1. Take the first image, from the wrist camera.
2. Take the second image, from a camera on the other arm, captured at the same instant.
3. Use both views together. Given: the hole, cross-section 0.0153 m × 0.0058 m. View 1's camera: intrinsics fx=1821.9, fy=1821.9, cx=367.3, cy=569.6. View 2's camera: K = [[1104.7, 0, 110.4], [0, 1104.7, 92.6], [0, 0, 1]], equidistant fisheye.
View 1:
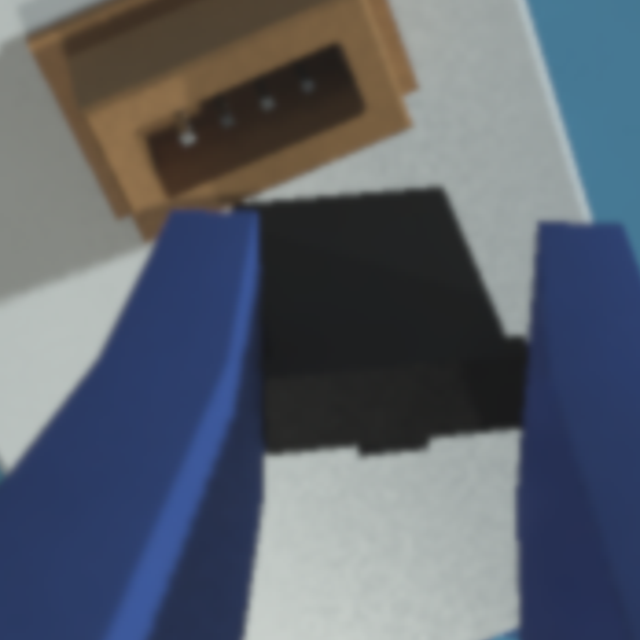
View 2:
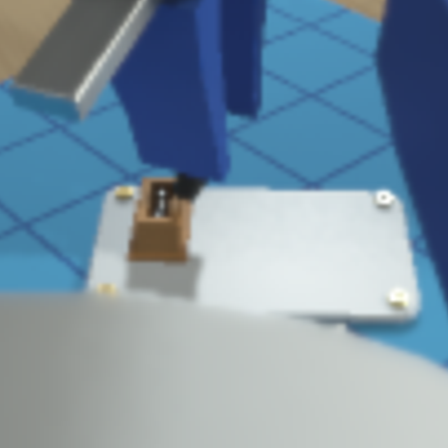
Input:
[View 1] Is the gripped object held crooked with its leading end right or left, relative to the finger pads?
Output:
Left
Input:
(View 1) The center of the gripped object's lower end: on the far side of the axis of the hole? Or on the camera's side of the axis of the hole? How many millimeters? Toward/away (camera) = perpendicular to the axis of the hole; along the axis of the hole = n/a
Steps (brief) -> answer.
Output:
View 1: leading end at [337, 225], hole at [251, 121]
View 2: leading end at [194, 185], hole at [160, 199]
Let g be the gap along the axis, d the offset away from view 1's camera, and s the offset to the right in view 1
s ≈ 2.8 mm
In view 1 it looks 8.7 mm out along the axis: 0.44 g + 0.9 d - 0.02 s = 8.7
In view 2 it looks 3.4 mm out along the axis: 0.82 g - 0.06 d + 0.57 s = 3.4
Solving: g = 2.8 mm, d = 8.4 mm
Final answer: Far side, 8.4 mm
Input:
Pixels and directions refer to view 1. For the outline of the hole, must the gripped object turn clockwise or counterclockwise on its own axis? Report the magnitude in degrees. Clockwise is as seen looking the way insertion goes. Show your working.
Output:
Across its leading end, its midline runs from [230, 235] to [443, 216]
Matched to the hole, that would run from [238, 266] to [438, 185]
So it's rolled about 20° clockwise
Final answer: Counterclockwise, 20°
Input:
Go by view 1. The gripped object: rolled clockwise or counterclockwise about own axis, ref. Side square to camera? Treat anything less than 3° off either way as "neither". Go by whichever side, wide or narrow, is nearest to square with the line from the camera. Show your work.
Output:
Across its leading end, its midline runs from [230, 235] to [443, 216]
Square to the camera, that would run from [235, 261] to [440, 190]
So it's rolled about 17° clockwise
Final answer: Clockwise
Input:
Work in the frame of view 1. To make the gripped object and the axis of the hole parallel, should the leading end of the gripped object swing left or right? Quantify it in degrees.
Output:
Left, 3°
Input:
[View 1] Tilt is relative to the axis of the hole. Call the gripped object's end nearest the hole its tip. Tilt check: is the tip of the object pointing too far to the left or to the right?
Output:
right
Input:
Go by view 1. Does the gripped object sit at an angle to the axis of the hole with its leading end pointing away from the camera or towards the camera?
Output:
Towards
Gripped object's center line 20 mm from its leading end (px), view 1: [397, 403]
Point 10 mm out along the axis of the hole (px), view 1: [277, 188]
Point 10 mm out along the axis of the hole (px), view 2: [159, 166]
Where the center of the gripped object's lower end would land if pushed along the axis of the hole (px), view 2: [194, 194]
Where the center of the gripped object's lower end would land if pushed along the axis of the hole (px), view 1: [329, 207]
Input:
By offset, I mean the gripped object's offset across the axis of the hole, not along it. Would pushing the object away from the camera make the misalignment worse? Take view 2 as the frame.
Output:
Yes
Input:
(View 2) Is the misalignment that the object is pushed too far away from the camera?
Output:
Yes
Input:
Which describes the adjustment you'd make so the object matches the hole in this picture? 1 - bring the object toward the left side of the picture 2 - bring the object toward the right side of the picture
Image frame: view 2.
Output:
1
